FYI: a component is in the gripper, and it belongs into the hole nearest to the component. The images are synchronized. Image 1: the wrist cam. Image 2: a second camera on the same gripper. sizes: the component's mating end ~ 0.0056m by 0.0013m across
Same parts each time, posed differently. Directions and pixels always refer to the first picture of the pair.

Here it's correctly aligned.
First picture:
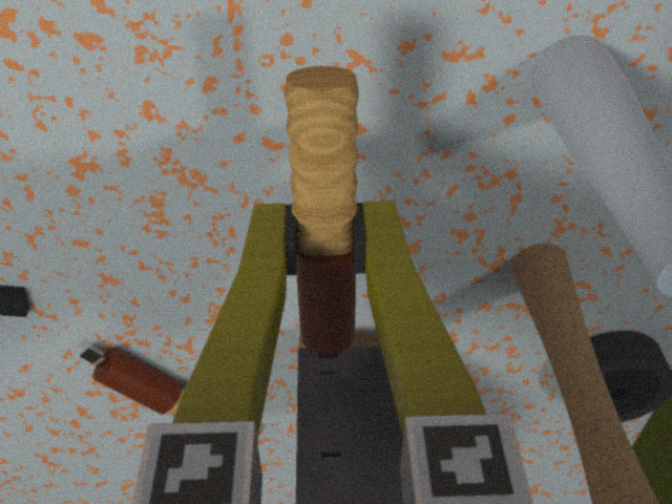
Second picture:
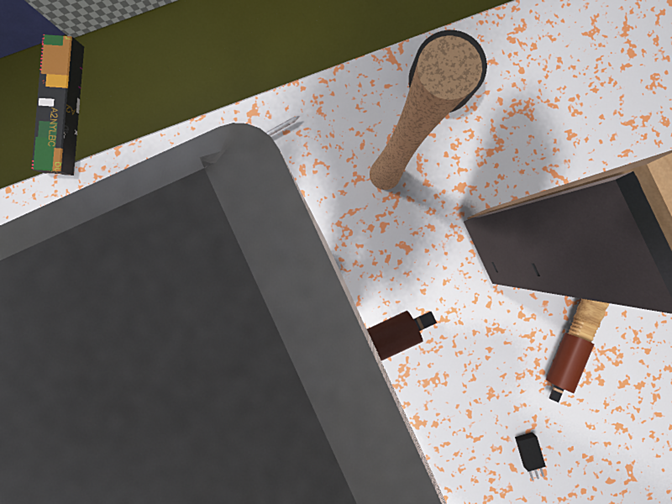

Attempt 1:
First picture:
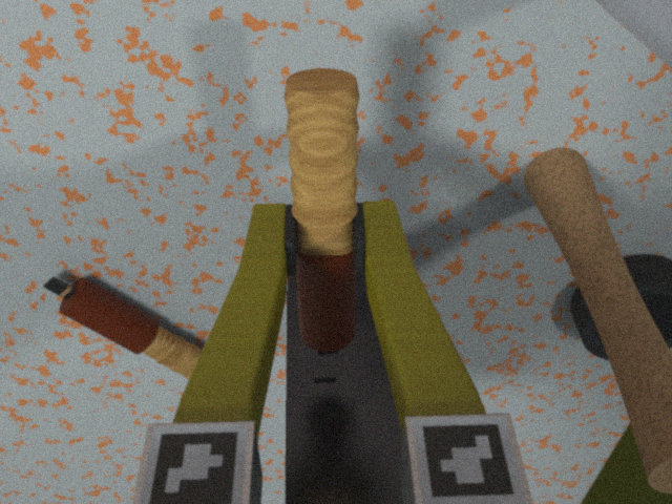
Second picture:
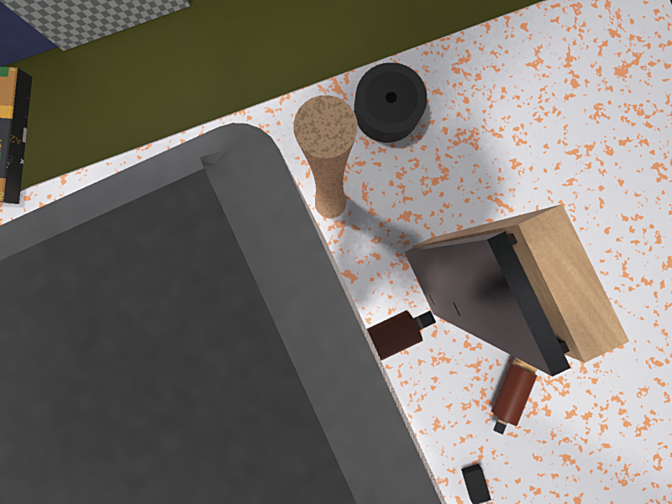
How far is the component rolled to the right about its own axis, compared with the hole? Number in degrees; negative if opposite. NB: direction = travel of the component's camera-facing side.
-1
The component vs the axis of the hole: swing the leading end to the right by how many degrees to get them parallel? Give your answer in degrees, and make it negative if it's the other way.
0
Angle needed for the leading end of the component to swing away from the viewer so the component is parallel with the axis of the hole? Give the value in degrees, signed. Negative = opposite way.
-1

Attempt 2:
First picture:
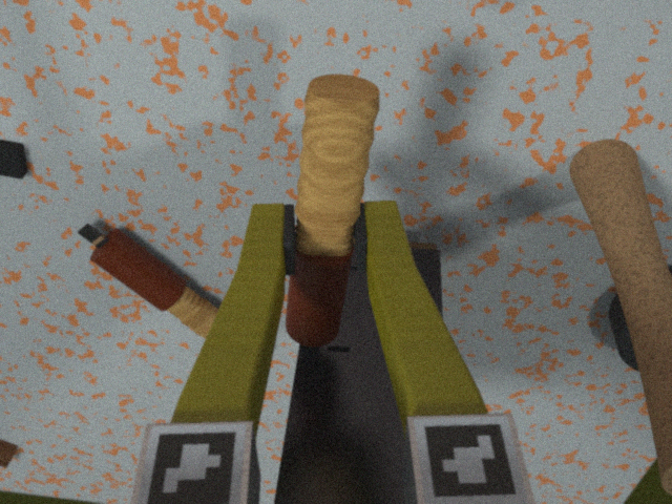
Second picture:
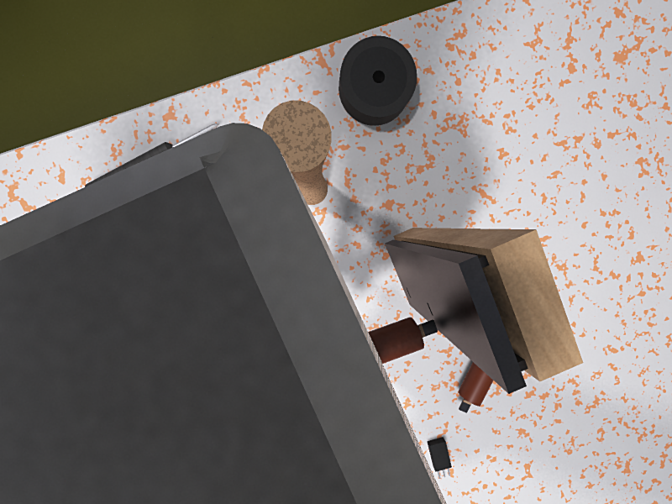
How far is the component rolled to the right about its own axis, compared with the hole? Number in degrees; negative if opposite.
+6
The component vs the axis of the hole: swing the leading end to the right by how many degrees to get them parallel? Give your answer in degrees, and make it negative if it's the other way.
+5
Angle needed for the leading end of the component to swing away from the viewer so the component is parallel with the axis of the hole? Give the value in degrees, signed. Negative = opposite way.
-5

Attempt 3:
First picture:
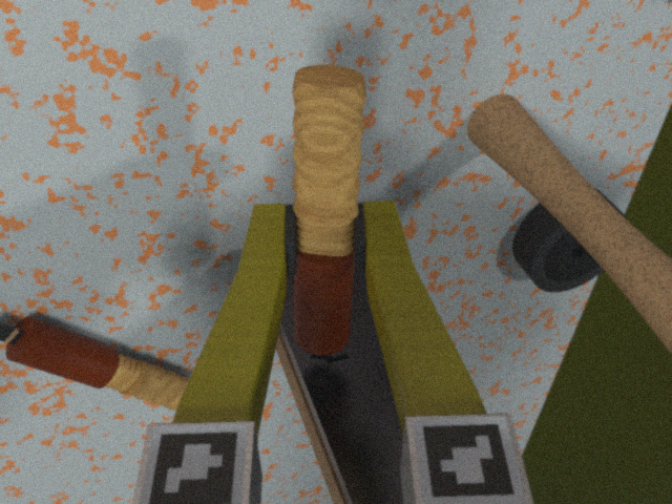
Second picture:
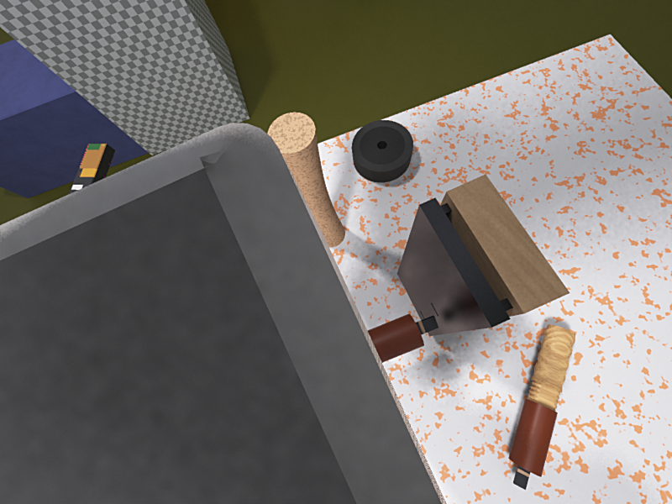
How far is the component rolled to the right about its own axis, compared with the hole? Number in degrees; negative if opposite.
-27
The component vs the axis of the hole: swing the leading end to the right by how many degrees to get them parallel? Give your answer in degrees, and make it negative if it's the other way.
+2
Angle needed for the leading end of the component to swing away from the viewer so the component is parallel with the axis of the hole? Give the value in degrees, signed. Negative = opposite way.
+1

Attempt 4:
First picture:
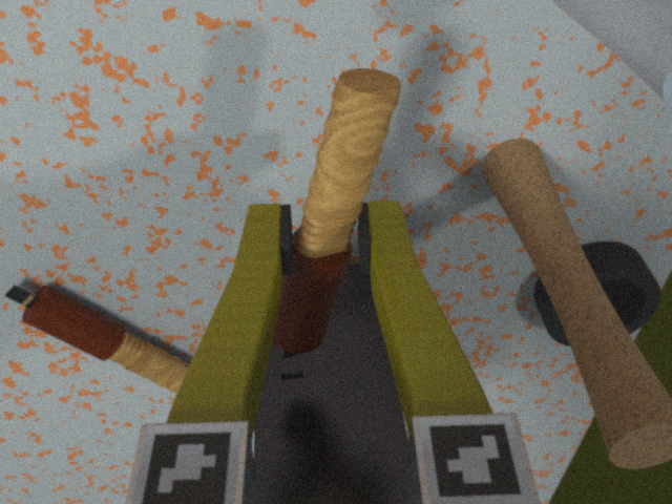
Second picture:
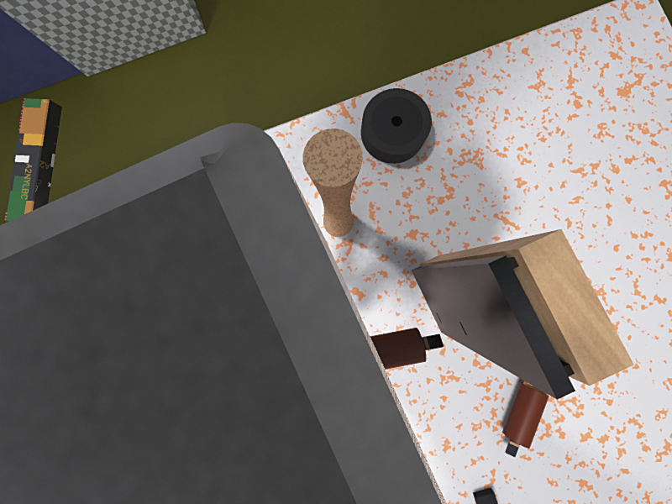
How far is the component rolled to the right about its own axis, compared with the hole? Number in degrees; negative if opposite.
+26
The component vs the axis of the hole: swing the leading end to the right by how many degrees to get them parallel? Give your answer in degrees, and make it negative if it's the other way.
+14
